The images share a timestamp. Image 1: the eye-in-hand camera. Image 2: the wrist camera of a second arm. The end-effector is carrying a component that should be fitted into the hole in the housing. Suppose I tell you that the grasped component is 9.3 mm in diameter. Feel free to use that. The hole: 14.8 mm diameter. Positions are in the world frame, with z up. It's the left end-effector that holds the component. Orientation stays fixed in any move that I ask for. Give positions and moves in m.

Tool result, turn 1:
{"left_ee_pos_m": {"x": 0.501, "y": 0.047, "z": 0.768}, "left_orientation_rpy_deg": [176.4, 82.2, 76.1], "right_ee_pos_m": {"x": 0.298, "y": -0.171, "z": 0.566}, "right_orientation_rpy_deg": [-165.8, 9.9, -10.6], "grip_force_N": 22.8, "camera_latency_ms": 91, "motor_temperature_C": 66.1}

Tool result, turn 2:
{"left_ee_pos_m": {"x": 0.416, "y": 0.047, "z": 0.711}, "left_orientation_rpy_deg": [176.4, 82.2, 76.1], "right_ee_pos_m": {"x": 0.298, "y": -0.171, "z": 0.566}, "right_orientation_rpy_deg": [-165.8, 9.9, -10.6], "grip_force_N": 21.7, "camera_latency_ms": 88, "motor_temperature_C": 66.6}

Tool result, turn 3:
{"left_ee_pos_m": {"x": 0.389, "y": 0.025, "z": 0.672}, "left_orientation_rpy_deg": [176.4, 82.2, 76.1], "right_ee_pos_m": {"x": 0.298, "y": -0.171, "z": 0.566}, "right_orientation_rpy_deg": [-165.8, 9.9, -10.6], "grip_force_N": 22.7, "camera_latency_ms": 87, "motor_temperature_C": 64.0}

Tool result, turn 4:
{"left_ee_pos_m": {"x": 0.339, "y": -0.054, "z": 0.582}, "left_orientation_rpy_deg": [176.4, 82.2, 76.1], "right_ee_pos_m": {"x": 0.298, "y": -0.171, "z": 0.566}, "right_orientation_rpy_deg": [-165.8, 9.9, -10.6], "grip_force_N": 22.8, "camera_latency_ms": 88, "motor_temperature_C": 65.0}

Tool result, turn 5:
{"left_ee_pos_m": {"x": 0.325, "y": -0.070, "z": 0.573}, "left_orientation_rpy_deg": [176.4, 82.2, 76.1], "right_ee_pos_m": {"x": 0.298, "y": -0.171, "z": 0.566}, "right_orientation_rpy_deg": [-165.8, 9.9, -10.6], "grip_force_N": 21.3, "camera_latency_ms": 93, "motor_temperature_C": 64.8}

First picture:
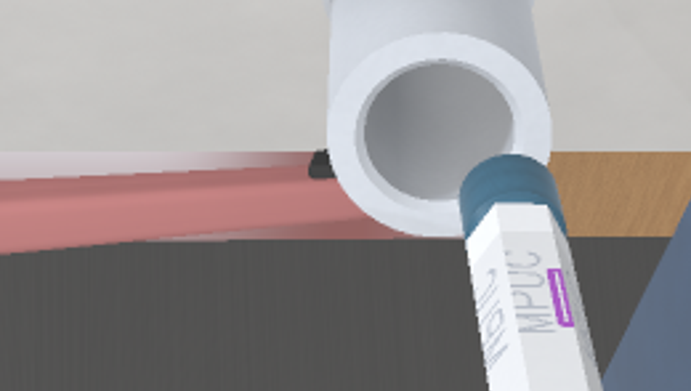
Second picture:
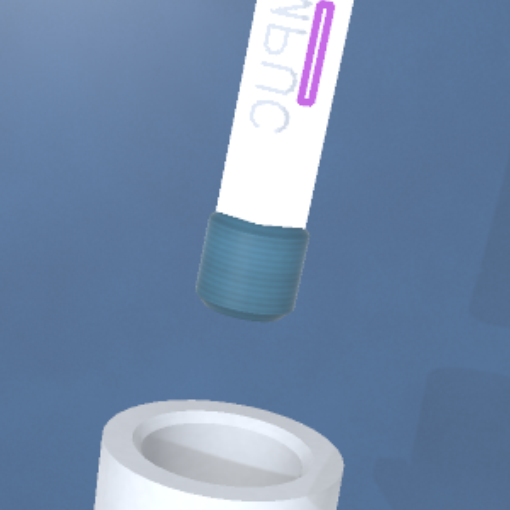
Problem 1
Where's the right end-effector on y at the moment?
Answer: -0.171 m

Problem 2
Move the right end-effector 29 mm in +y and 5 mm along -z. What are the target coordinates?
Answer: {"x": 0.298, "y": -0.142, "z": 0.561}
